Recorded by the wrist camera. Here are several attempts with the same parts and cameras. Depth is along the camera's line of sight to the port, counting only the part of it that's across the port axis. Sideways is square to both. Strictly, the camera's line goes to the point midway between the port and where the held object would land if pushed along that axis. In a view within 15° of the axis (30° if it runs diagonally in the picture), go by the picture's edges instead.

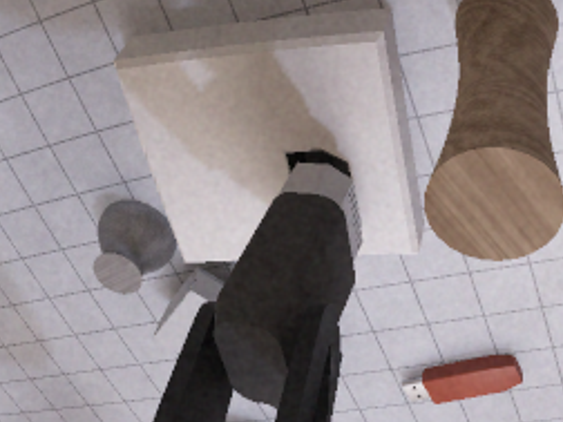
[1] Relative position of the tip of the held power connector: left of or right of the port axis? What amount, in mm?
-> right, 2 mm

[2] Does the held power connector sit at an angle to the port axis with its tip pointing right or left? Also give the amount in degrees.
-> right, 7 degrees

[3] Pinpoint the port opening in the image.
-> (325, 197)

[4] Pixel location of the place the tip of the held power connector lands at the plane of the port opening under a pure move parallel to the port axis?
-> (334, 200)

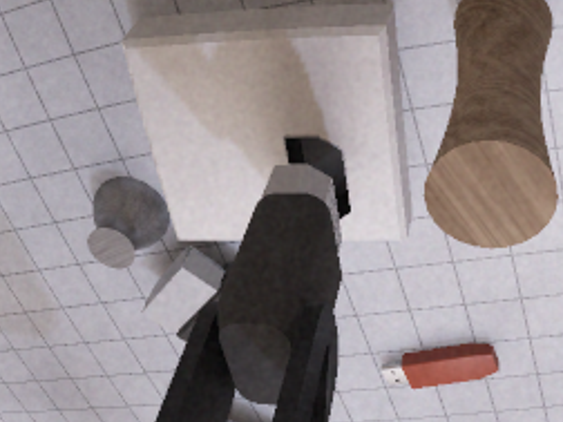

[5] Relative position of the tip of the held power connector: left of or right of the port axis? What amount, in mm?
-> 0 mm

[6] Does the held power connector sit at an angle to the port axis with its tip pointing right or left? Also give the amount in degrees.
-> 0 degrees

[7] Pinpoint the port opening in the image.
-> (319, 182)

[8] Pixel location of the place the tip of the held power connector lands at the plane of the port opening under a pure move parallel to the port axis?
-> (319, 182)

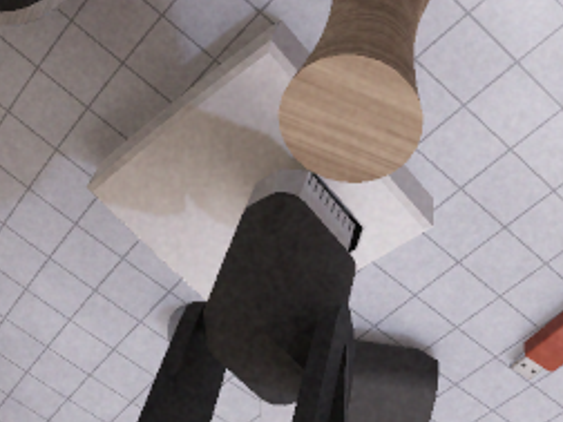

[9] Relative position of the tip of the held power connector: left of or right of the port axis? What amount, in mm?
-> left, 2 mm

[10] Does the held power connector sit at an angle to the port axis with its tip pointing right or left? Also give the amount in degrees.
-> right, 3 degrees

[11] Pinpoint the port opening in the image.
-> (317, 215)

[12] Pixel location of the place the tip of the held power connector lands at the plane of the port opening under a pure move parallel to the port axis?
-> (311, 203)

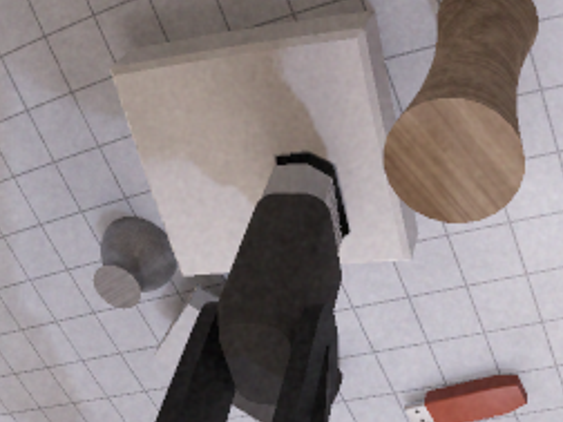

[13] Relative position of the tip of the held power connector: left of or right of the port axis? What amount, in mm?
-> 0 mm

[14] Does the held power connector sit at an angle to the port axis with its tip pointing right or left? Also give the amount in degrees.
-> left, 4 degrees

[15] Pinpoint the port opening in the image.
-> (315, 201)

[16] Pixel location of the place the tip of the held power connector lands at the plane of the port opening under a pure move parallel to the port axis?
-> (314, 201)
